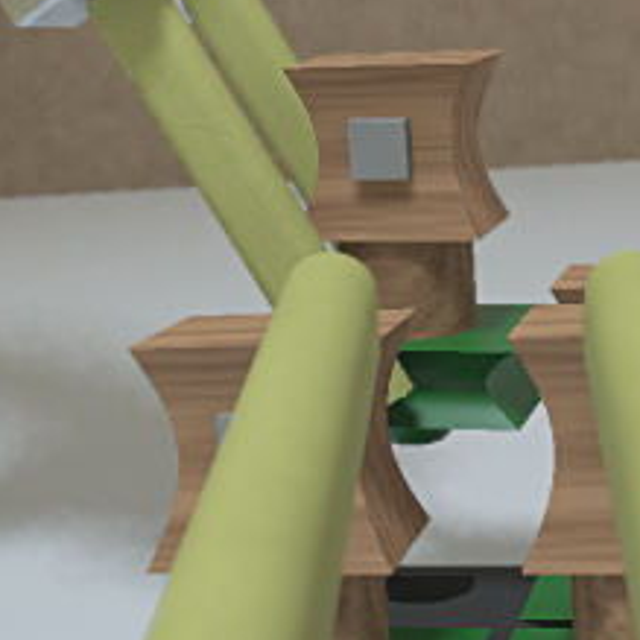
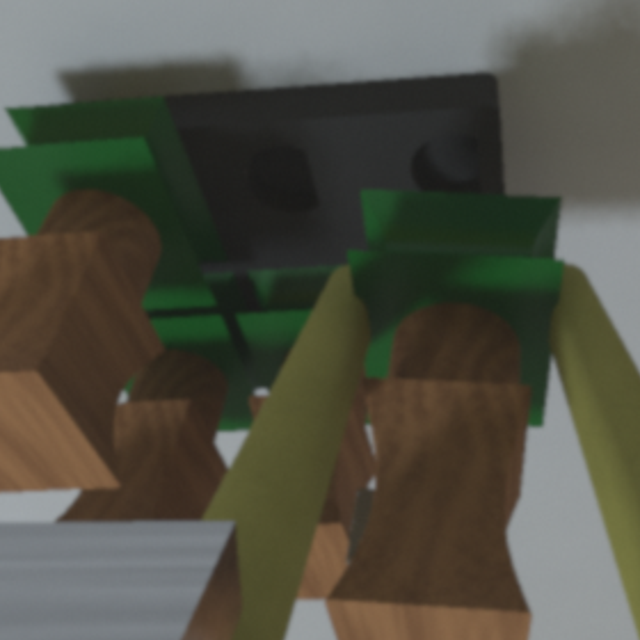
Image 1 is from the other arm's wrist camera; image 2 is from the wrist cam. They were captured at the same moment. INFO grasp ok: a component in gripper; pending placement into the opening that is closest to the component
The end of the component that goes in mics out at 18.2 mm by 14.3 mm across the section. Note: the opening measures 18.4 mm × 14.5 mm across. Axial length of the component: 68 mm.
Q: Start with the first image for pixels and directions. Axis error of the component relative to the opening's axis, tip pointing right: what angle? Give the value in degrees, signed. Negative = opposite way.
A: -1
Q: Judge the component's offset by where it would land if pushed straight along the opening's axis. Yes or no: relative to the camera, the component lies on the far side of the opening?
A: Yes
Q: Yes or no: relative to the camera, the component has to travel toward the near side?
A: Yes
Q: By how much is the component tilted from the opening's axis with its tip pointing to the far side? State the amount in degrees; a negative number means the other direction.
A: 4
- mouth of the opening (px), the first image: (425, 585)
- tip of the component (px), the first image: (416, 435)
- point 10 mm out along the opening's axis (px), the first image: (422, 531)
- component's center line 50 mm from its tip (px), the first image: (400, 160)
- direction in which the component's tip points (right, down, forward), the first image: [0.05, 0.99, 0.16]
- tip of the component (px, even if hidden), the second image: (463, 259)
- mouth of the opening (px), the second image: (454, 169)
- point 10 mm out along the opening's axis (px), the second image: (454, 200)
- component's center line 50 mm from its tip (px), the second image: (442, 519)
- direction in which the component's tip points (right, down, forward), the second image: [0.06, -0.70, 0.71]
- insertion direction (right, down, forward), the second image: [0.00, -0.68, 0.73]
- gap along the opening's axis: 2.71 cm
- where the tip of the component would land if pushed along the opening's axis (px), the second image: (462, 168)
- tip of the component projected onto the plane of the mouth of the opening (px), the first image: (427, 582)
